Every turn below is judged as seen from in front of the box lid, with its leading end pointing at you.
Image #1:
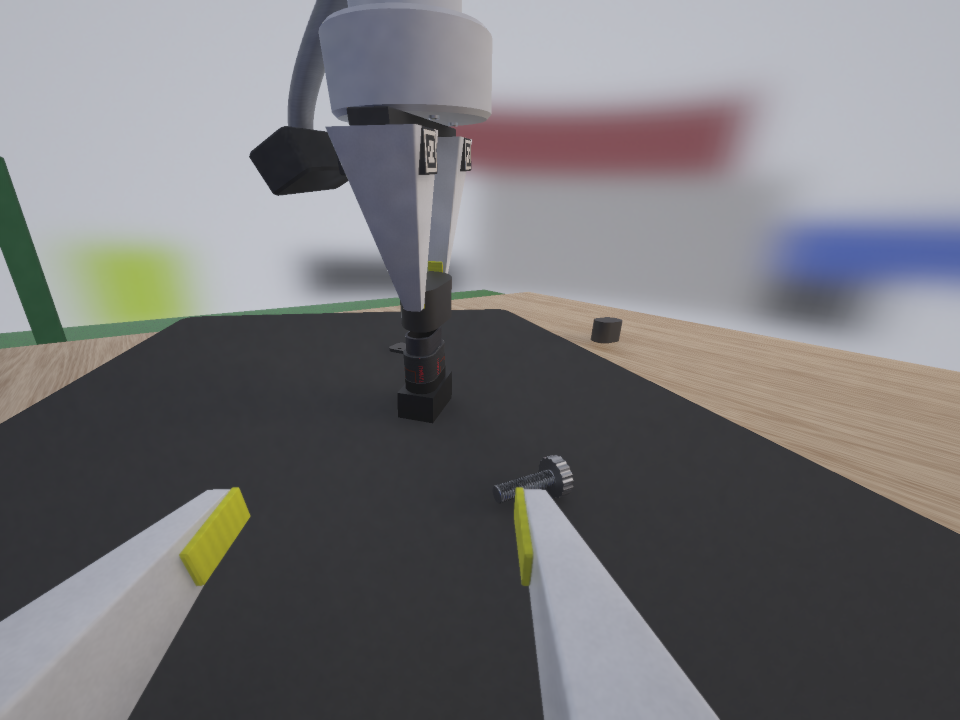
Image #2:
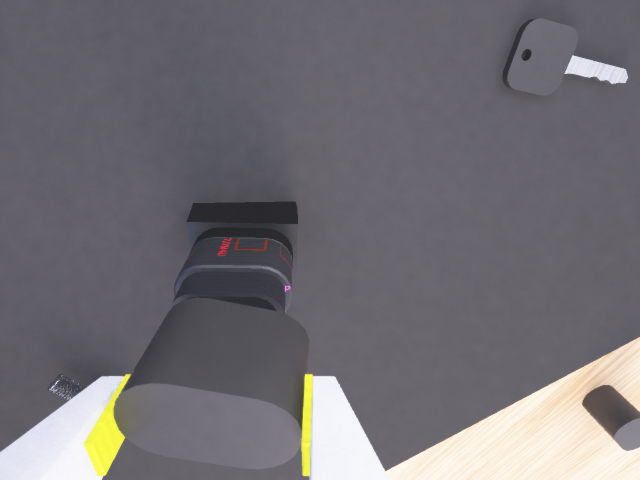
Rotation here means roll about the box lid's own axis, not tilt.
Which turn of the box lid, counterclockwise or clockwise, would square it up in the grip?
clockwise

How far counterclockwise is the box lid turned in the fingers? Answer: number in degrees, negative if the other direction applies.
+12.3
